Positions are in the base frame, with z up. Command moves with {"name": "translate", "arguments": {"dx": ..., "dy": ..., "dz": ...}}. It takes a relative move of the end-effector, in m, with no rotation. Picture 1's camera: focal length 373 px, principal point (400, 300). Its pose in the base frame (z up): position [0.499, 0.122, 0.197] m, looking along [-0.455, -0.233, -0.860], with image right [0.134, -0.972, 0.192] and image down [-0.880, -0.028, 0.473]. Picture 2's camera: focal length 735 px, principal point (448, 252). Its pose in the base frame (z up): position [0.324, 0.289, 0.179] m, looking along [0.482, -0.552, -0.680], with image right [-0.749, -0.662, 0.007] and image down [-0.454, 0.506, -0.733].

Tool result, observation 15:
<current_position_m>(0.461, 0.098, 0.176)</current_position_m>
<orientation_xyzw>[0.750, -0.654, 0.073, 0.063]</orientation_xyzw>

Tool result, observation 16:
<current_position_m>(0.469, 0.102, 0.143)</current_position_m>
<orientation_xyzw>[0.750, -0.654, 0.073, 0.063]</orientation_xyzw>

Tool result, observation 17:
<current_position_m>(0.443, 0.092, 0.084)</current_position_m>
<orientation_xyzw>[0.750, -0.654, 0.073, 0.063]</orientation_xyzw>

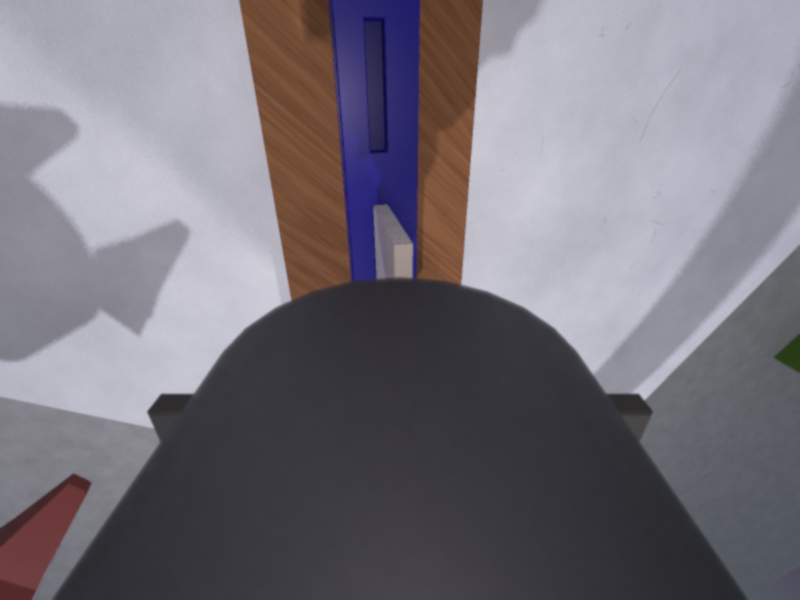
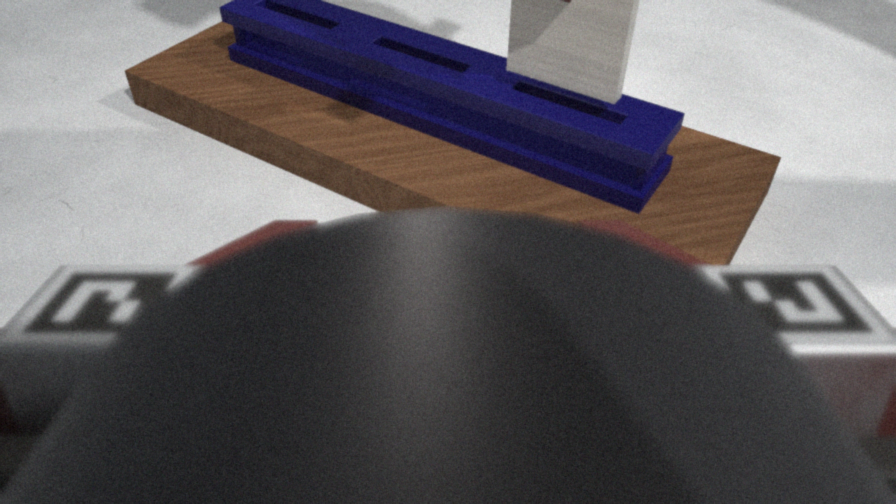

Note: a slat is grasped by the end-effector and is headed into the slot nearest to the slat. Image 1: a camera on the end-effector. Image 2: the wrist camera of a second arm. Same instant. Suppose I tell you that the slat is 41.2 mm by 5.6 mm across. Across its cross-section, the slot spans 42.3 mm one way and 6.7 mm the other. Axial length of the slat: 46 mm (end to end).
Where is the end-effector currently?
(0.443, 0.092, 0.084)
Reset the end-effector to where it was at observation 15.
{"name": "translate", "arguments": {"dx": 0.018, "dy": 0.006, "dz": 0.092}}
